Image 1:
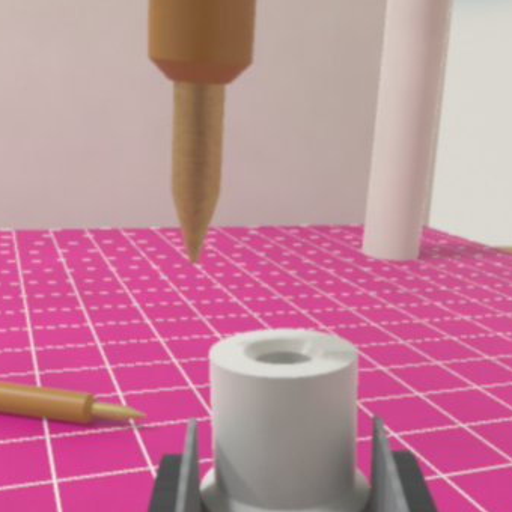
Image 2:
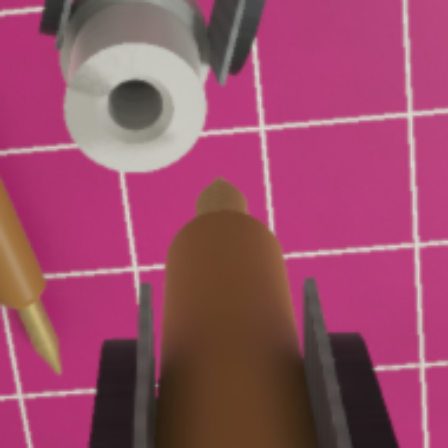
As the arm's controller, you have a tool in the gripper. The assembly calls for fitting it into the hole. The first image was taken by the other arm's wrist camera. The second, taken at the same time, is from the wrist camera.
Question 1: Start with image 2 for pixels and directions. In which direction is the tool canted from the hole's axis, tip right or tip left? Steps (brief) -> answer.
Tip at (219, 179)
30 mm back along its center line: (228, 319)
If it were straight, that would be at (247, 363)
The difference has a component of 16.2 px left
At about 12.95 px/mm, that's 16.2 / 12.95 = 1.3 mm
Its tail end leans asin(1.3 / 30) = 2° that way, so its tip points right
Final answer: Right
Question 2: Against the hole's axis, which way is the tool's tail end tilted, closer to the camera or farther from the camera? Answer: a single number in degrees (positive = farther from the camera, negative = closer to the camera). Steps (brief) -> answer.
Tip at (219, 179)
30 mm back along its center line: (228, 319)
If it were straight, that would be at (247, 363)
The difference has a component of 43.4 px closer to the camera
At about 10.78 px/mm, that's 43.4 / 10.78 = 4.0 mm
Its tail end leans asin(4.0 / 30) = 8° that way, so its tip points farther from the camera
Final answer: -8
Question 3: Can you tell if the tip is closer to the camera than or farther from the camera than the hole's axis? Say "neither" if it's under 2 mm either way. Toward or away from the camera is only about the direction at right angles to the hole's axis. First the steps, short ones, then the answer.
Image 2: tip at (219, 179), hole at (135, 109)
Image 1: tip at (193, 262), hole at (283, 350)
Let g be the gap along the axis, d the offset away from image 2's camera, and s the offset to the right in image 2
s ≈ 8.4 mm
In image 2 it looks 7.3 mm out along the axis: 0.42 g + 0.91 d - 0.08 s = 7.3
In image 1 it looks 9.3 mm out along the axis: 0.95 g + 0.3 d - 0.11 s = 9.3
Solving: g = 9.4 mm, d = 4.4 mm
Final answer: Farther
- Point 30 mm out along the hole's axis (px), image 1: (280, 55)
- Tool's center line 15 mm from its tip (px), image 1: (198, 118)
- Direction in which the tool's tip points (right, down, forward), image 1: [-0.06, 0.94, 0.32]
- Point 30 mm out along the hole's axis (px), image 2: (134, 257)
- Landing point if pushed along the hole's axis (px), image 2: (213, 139)
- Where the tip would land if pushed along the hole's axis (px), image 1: (196, 347)
